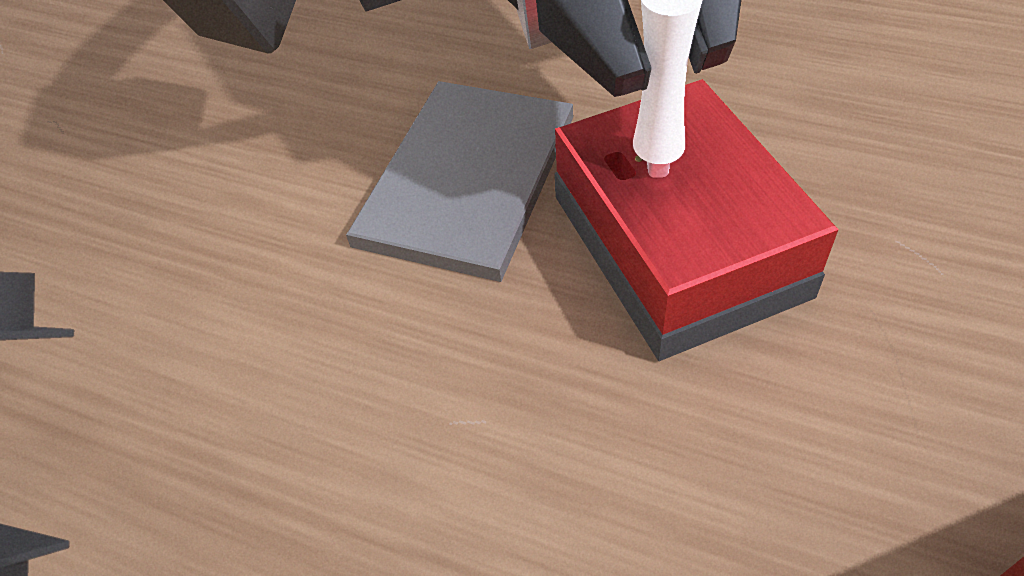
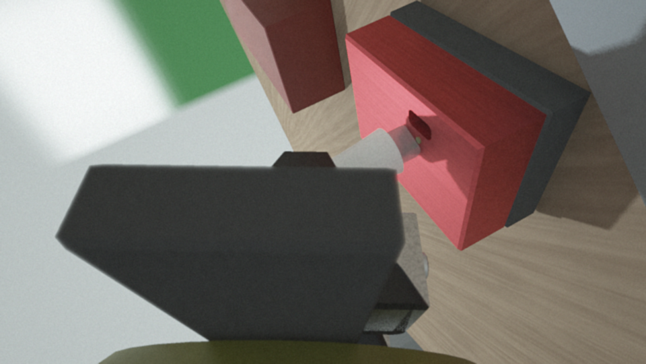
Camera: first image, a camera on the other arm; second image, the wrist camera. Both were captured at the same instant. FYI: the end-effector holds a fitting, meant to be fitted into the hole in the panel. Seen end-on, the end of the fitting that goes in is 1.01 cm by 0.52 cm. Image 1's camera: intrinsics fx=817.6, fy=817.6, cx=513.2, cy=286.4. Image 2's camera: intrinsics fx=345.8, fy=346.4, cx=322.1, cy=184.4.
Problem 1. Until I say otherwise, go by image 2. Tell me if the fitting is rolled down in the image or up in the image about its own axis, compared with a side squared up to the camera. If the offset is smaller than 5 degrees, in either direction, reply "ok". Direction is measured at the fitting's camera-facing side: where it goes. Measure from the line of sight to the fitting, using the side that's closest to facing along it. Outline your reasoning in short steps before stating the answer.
Across its tip, its midline runs from (401, 127) to (419, 153)
Square to the camera, that would run from (403, 125) to (417, 155)
So it's rolled about 17° up in the image
=> up
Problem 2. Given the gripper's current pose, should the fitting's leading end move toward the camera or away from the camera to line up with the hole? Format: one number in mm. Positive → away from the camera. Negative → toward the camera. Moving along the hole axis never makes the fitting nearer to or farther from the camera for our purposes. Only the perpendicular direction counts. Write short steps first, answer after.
Image 2: tip at (410, 140), hole at (419, 125)
Image 1: tip at (657, 164), hole at (619, 165)
Let g be the gap along the axis, d the offset away from image 2's camera, and s the offset downward in image 2
s ≈ 2.7 mm
In image 2 it looks 4.0 mm out along the axis: 0.9 g + 0.43 d - 0.01 s = 4.0
In image 1 it looks 9.4 mm across the axis (right is positive): 0.98 d + 0.21 s = 9.4
Solving: g = 0.2 mm, d = 9.0 mm
=> -9.0
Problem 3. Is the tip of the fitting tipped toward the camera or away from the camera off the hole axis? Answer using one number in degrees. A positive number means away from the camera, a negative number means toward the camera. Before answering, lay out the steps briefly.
Tip at (410, 140)
10 mm back along its center line: (380, 155)
If it were straight, that would be at (380, 155)
The difference has a component of 0.1 px toward the camera
At about 1.1 px/mm, that's 0.1 / 1.1 = 0.1 mm
Its tail end leans asin(0.1 / 10) = 1° that way, so its tip points away from the camera
=> 1
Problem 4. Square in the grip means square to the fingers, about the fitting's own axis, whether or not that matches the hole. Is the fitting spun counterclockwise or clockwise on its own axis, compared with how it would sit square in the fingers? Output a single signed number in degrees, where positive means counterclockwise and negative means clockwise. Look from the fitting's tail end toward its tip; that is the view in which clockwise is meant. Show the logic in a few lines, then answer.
Across its tip, its midline runs from (401, 127) to (419, 153)
Square in the fingers, that would run from (401, 129) to (420, 151)
So it's rolled about 13° clockwise
=> -13
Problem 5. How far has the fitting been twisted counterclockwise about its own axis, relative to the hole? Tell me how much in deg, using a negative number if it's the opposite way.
-23
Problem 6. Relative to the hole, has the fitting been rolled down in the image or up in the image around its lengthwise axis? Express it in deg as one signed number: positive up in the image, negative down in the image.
-23
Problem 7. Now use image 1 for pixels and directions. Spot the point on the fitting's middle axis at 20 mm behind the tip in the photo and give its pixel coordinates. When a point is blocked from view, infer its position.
(662, 103)
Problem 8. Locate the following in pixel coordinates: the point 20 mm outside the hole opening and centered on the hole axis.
(622, 105)
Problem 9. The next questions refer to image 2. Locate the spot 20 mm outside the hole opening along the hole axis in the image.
(353, 157)
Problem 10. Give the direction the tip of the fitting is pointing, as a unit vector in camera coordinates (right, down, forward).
[0.89, -0.44, 0.14]
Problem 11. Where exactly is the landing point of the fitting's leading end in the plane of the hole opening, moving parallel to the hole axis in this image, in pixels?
(411, 140)
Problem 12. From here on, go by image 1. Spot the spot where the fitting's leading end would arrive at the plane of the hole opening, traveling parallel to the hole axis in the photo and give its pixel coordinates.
(657, 164)
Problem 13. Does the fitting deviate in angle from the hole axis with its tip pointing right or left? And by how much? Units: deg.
0 degrees
